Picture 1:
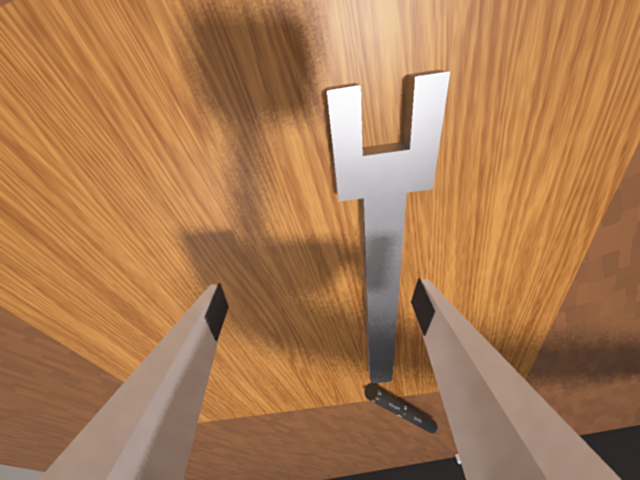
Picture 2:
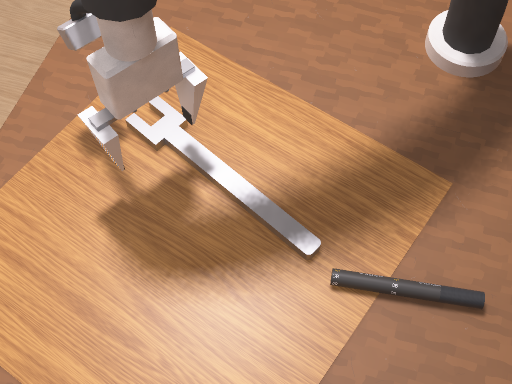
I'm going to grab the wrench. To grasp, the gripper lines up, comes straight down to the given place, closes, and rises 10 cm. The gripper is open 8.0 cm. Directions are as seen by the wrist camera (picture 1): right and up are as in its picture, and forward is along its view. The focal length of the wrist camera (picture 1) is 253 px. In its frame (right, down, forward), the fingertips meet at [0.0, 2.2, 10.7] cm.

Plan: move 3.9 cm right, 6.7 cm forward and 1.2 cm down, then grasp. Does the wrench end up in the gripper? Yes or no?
Yes

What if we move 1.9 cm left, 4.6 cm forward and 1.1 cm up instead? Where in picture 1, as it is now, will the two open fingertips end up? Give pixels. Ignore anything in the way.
[223, 260] and [355, 257]

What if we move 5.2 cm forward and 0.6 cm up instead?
[256, 266] and [383, 263]

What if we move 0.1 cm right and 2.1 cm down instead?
[228, 344] and [417, 339]
